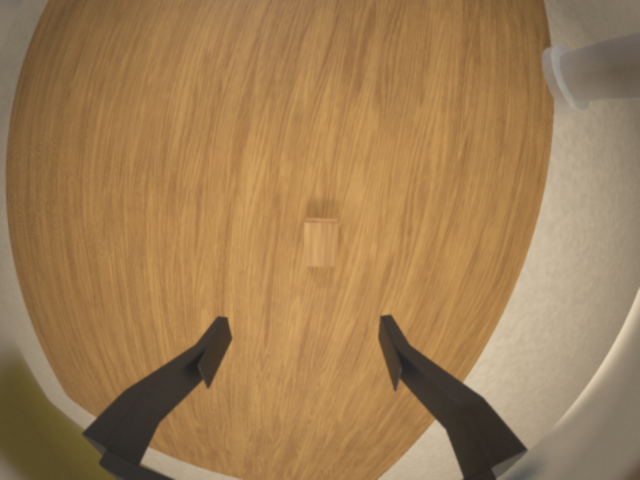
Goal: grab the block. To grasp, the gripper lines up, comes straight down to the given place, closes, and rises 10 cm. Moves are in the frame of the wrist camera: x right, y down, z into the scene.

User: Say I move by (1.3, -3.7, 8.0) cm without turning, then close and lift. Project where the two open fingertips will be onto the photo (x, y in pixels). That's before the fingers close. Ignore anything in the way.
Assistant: (280, 247) and (372, 244)

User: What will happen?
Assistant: The fingers miss it, and close on air.
